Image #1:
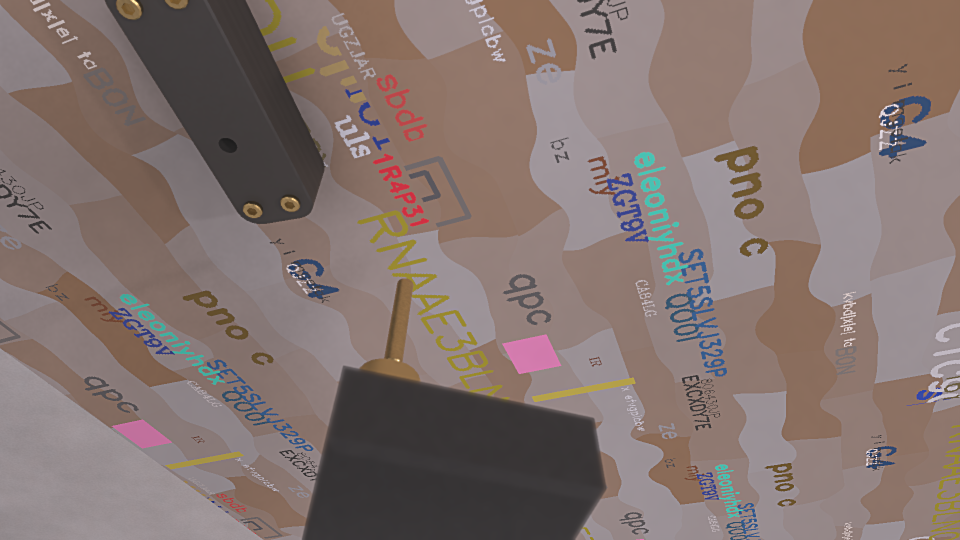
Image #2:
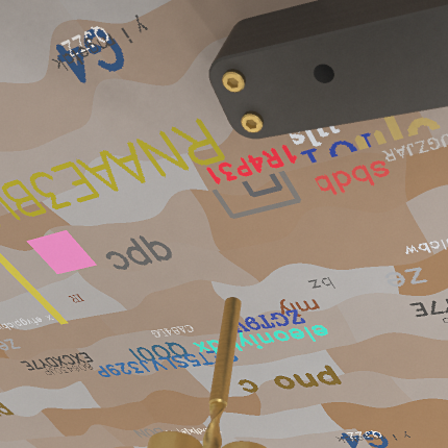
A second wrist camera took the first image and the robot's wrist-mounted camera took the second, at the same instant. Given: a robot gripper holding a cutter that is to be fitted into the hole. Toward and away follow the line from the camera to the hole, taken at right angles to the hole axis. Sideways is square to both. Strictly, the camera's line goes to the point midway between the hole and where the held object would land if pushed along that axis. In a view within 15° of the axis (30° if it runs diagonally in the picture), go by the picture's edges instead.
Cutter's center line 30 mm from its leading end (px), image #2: [214, 428]
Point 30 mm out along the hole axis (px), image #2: [283, 176]
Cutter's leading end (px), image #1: [405, 283]
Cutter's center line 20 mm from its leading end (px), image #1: [395, 347]
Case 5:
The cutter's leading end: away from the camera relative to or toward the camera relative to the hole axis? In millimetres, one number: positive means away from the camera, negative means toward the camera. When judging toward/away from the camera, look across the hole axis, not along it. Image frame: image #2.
43.1
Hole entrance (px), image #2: [323, 73]
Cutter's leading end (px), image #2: [233, 301]
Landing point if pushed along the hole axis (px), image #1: [415, 212]
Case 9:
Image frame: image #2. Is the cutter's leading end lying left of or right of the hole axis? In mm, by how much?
Left, 0.3 mm
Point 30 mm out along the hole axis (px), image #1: [181, 240]
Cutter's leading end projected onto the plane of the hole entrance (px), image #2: [262, 226]
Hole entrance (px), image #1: [227, 145]
